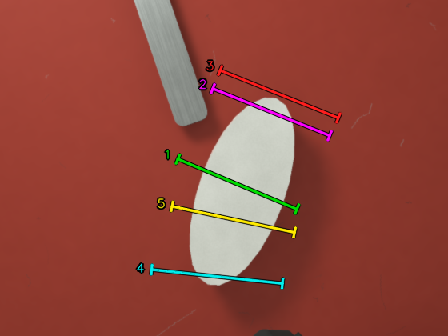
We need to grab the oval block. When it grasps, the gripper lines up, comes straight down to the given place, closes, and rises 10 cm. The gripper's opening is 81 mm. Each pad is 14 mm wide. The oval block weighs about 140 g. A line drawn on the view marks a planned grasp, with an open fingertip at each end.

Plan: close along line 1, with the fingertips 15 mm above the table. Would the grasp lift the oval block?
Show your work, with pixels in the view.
Open fingertips: (177, 159) and (296, 209)
Way in: clear.
The fingers overlap it by 17 mm from their tips.
Width at the pads: 50 mm
Once gripped, the pads press on it head-on.
Weight: about 140 g
Center of mass: (240, 188), 2 mm horizontally from the middle of where it's gripped
The pads can hold that.
Answer: Yes
